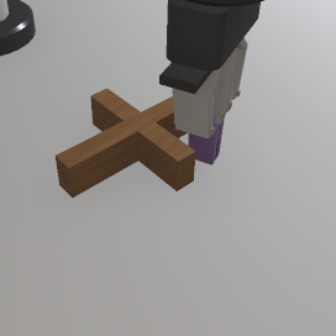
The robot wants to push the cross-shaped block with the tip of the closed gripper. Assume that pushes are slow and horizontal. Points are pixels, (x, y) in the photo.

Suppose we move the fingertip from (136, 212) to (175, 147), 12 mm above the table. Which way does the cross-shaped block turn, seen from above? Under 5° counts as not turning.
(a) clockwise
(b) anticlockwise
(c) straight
b
